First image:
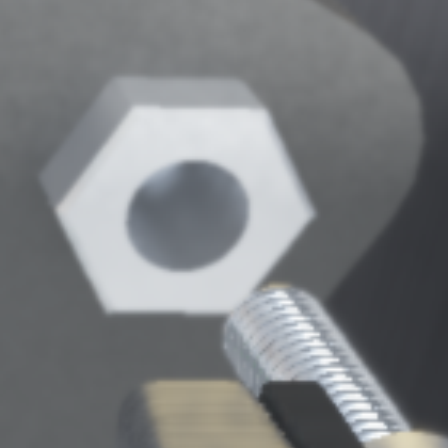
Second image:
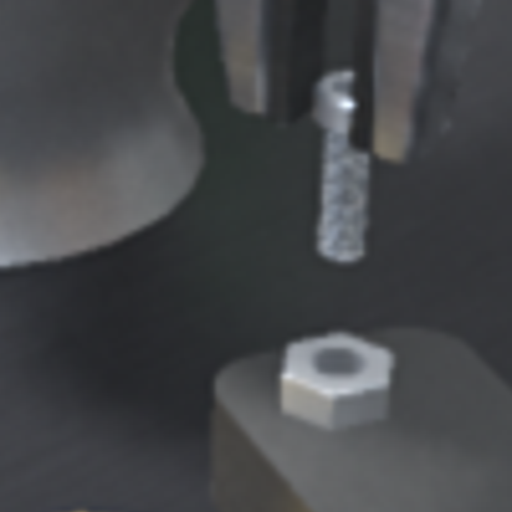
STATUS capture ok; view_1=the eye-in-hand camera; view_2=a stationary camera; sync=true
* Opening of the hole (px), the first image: [187, 216]
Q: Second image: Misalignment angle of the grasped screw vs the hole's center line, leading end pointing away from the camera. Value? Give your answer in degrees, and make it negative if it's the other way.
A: 0
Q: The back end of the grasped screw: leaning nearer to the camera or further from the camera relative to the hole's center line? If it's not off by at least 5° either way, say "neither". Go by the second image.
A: neither
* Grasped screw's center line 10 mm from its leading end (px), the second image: [346, 167]
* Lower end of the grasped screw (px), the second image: [341, 250]
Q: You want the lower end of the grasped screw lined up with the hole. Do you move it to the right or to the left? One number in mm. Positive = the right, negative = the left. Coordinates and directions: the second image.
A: 0.3
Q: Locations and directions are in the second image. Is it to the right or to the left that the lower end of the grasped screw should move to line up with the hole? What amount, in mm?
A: Right, 0.3 mm
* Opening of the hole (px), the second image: [337, 362]
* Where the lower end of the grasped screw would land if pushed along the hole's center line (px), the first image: [187, 203]
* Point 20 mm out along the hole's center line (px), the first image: [311, 403]
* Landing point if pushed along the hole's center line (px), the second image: [334, 365]
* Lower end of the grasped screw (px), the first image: [273, 330]
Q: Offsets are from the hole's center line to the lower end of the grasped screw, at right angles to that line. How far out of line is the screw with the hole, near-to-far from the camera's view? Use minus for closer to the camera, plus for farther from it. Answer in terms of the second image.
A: -0.7 mm
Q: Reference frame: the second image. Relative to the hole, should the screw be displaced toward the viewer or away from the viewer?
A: Away from the viewer
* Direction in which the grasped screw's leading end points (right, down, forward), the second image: [-0.02, 0.75, 0.66]
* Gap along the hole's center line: 14.4 mm
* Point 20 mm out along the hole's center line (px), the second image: [347, 201]
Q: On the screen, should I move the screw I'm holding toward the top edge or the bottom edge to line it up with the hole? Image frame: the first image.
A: bottom
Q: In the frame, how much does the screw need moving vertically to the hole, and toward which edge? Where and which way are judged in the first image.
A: 0.7 mm, toward the bottom edge
